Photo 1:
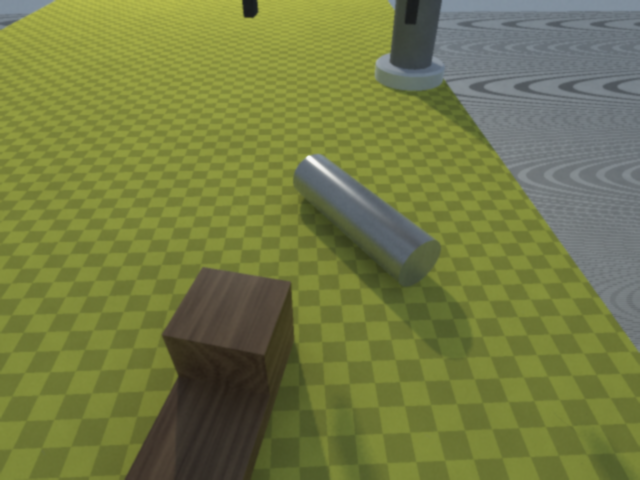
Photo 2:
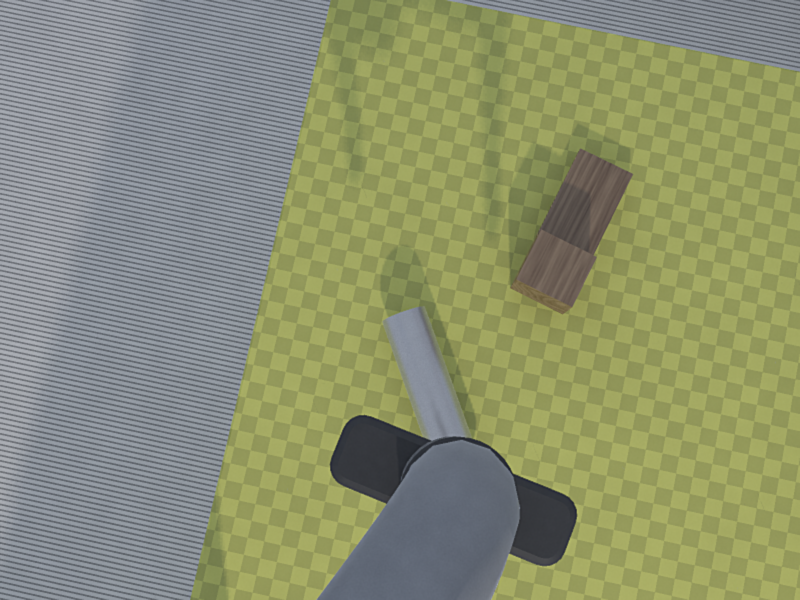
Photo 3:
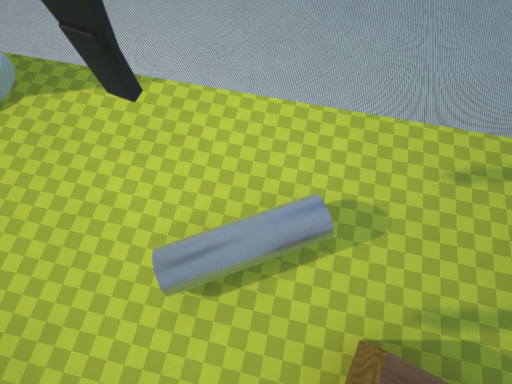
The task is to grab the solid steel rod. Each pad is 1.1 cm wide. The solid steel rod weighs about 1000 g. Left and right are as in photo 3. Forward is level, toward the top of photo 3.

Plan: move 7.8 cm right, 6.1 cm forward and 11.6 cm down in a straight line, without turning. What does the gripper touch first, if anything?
The solid steel rod
